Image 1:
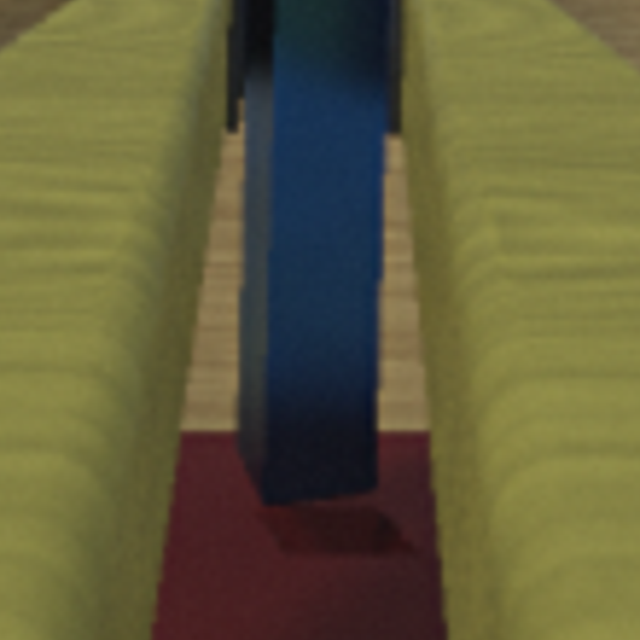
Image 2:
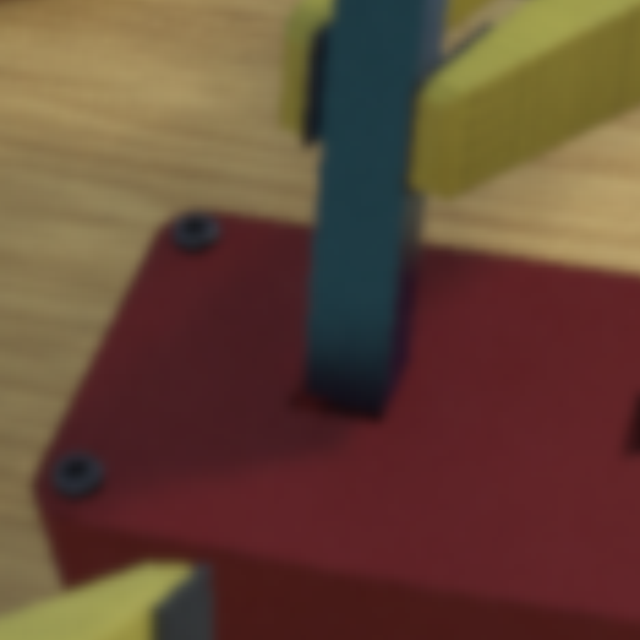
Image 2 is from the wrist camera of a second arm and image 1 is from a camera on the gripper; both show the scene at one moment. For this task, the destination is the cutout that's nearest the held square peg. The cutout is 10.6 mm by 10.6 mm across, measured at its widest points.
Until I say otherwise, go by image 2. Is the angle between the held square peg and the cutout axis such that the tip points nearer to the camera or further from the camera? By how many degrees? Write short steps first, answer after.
If it were straight, the held square peg would be seen about 43° from end-on
It's seen about 50° from end-on
Its tail end leans 50 - 43 = 7° further from the camera, so its tip points nearer to the camera
=> 7 deg nearer
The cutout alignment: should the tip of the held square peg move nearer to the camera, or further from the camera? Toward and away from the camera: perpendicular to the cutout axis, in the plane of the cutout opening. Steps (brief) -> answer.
Image 2: tip at (356, 382), cutout at (348, 380)
Image 1: tip at (304, 475), cutout at (335, 530)
Let g be the gap along the axis, d the offset away from image 2's camera, and s the offset to the right in image 2
s ≈ 0.8 mm
In image 2 it looks -0.3 mm out along the axis: 0.68 g + 0.73 d = -0.3
In image 1 it looks 3.7 mm out along the axis: 0.95 g - 0.22 d - 0.2 s = 3.7
Solving: g = 3.3 mm, d = -3.5 mm
=> Further
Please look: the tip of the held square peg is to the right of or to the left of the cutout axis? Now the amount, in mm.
0.8 mm right
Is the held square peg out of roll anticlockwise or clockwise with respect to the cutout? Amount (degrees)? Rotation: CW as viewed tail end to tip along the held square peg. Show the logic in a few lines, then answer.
Across its tip, its midline runs from (320, 372) to (391, 391)
Matched to the cutout, that would run from (320, 373) to (391, 391)
So it's rolled about 1° clockwise
=> 1 deg clockwise
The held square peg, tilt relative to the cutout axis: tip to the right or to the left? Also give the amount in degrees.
10 deg left
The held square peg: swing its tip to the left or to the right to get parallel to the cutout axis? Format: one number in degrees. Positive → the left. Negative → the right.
-10
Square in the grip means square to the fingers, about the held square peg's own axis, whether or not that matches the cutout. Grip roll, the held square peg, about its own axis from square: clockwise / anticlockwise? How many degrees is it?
15 deg anticlockwise
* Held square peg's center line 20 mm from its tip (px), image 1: (311, 227)
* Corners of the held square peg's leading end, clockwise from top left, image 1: (243, 457), (339, 444), (367, 494), (267, 508)
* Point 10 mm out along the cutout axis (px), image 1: (348, 395)
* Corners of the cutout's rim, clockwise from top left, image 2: (317, 339), (407, 353), (380, 422), (289, 406)
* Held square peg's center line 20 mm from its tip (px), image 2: (368, 238)
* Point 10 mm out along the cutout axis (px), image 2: (338, 318)
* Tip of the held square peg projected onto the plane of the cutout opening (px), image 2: (359, 401)
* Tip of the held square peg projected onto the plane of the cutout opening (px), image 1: (300, 518)
